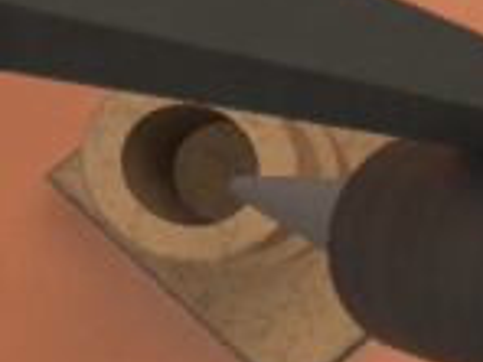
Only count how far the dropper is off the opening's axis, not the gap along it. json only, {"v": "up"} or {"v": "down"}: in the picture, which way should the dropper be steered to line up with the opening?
{"v": "up"}
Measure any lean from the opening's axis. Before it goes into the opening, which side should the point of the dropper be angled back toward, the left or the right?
It should be angled back toward the right.
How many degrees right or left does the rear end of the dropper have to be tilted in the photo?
31° left.
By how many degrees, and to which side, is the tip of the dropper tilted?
31° to the left
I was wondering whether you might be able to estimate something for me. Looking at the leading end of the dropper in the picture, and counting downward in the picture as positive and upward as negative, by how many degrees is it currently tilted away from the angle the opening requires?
-9°
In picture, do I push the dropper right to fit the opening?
No
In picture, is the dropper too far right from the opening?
Yes
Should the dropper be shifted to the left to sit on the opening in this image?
Yes
